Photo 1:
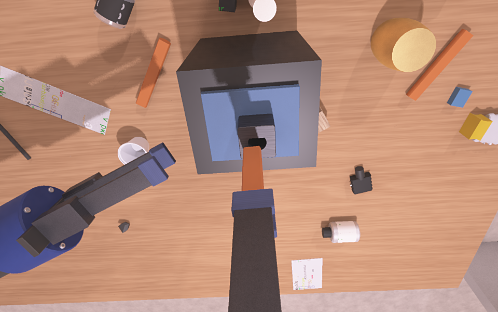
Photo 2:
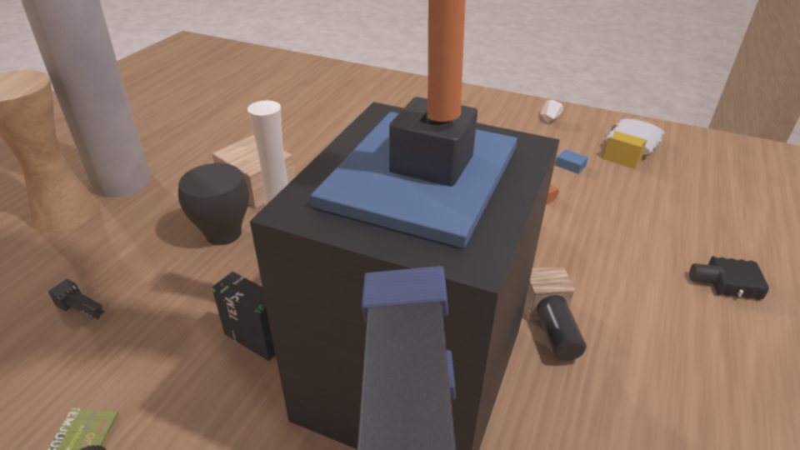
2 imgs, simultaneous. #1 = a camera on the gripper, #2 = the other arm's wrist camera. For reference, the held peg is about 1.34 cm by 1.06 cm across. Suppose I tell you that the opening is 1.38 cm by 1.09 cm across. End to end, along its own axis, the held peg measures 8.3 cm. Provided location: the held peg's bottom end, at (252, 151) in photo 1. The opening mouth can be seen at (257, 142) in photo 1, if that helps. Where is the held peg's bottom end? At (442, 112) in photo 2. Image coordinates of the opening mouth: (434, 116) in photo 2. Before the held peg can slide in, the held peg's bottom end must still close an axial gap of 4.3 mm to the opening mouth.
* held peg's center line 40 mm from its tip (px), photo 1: (252, 182)
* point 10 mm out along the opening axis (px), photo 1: (257, 149)
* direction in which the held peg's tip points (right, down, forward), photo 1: [0.00, -0.50, 0.87]
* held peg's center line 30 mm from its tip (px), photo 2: (444, 30)
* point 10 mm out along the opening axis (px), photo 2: (435, 91)
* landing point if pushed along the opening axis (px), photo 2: (441, 123)
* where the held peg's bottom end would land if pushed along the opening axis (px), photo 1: (252, 148)
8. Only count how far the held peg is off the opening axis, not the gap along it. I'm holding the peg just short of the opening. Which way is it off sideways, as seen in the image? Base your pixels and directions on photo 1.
Left.
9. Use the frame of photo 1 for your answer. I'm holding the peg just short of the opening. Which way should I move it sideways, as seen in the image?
Right.
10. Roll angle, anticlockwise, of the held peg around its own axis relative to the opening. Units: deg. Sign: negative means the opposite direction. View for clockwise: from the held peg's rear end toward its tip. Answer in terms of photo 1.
2
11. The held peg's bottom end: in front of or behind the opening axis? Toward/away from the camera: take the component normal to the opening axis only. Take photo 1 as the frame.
behind
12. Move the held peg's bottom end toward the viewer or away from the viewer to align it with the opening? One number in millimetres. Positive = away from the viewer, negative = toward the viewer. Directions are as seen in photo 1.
-4
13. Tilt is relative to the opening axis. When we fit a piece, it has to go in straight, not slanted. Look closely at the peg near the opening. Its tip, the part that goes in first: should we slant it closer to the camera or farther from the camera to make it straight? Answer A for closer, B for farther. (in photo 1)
A
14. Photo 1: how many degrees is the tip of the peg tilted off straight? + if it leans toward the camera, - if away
-2°
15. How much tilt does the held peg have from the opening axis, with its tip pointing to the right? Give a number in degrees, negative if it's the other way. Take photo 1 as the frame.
0
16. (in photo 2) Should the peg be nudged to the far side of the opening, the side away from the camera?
Yes
